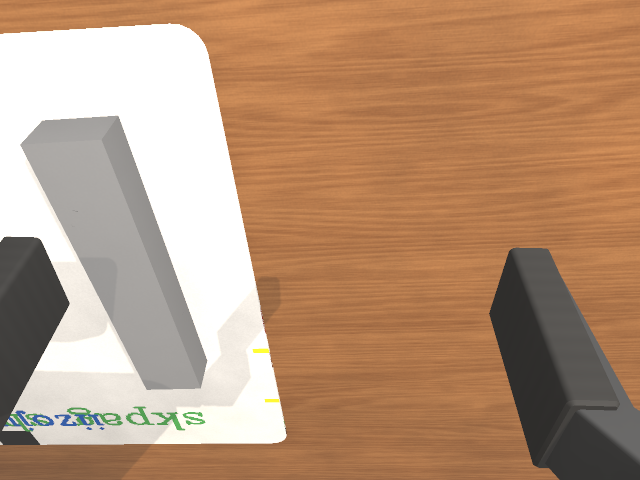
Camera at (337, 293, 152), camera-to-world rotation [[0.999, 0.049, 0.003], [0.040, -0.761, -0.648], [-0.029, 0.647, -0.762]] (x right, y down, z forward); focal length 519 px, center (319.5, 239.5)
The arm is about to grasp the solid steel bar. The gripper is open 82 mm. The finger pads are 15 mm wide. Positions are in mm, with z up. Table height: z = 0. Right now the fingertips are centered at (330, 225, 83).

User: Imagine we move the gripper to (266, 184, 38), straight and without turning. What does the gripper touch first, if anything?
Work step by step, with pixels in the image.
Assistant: Path of the gripper's tip: (275, 277) to (82, 260)
Height above the table: 83 mm to 38 mm
Nothing is in the way.
Answer: Nothing

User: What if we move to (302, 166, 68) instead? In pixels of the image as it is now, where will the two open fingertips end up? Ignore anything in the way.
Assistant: (44, 379) and (332, 386)

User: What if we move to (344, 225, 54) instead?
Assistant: (171, 187) and (529, 194)
